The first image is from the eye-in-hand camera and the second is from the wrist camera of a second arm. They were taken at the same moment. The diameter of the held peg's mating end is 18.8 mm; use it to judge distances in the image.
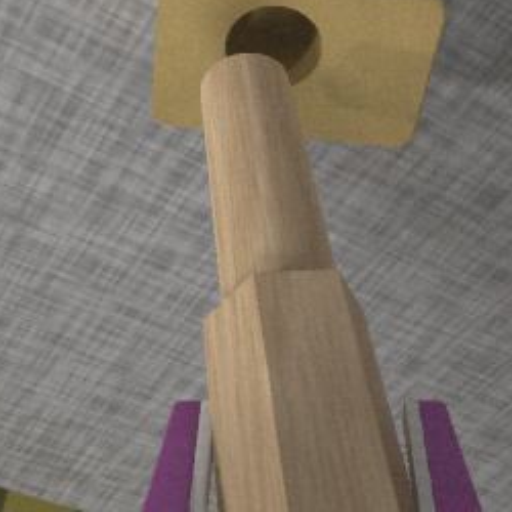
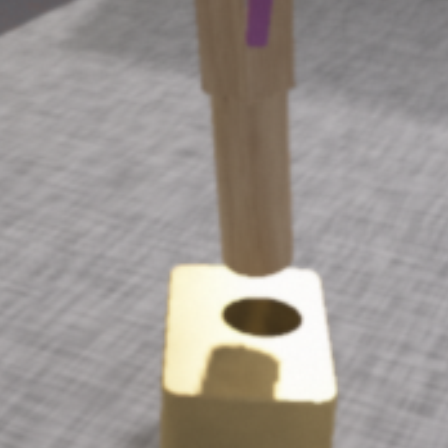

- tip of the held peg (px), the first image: (245, 88)
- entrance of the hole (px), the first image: (273, 48)
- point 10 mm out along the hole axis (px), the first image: (274, 72)
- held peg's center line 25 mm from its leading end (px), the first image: (260, 176)
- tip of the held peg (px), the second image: (257, 257)
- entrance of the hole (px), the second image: (262, 316)
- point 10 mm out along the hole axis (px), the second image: (264, 283)
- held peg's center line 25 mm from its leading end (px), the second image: (253, 178)
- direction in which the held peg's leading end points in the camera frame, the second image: [0.11, 0.84, 0.53]
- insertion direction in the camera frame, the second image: [0.00, 0.91, 0.41]
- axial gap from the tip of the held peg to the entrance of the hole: 14 mm
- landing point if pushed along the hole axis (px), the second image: (254, 304)
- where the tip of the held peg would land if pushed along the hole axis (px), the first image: (246, 52)

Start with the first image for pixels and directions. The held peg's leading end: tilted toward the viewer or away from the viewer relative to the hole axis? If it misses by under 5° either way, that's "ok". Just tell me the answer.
toward

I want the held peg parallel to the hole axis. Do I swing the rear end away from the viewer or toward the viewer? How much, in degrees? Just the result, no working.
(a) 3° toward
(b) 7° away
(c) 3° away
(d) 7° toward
d

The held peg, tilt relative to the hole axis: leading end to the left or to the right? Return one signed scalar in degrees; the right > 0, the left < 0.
-8

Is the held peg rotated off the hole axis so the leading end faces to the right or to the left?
left

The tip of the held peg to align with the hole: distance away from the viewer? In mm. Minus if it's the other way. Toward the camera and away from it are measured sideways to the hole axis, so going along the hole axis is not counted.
-1

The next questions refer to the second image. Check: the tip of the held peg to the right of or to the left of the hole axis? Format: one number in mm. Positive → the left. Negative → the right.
2

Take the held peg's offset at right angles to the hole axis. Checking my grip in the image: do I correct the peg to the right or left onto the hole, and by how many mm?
Right, 2 mm
